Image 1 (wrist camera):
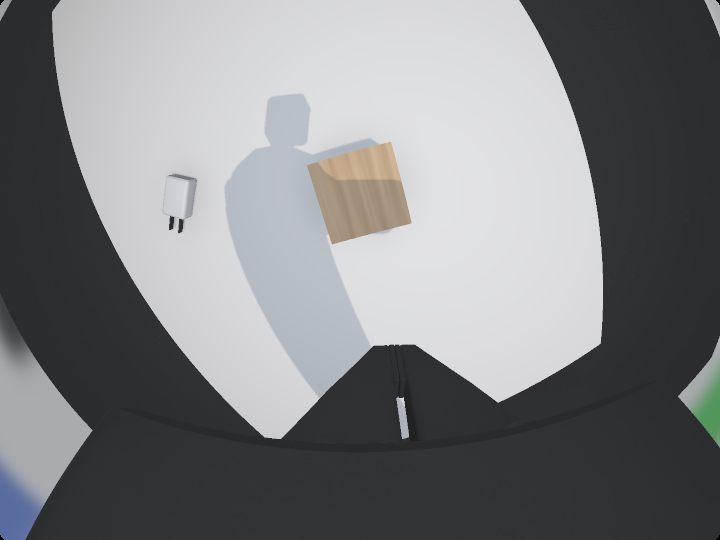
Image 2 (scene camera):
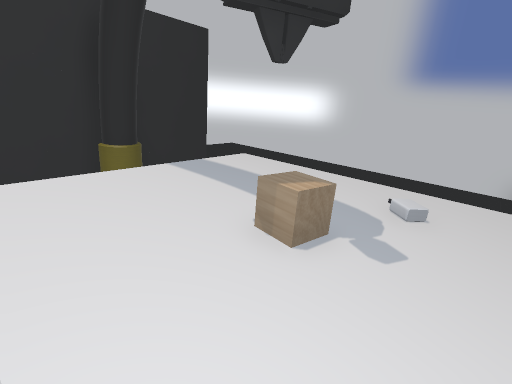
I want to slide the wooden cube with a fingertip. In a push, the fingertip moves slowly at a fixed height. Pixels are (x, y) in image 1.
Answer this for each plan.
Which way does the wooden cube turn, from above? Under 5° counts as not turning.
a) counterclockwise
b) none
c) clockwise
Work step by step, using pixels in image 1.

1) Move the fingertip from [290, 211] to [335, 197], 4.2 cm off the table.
Center of mass: [360, 189]
The line of the push goes through the center of mass.
That leaves almost no lever to turn it.
Answer: b
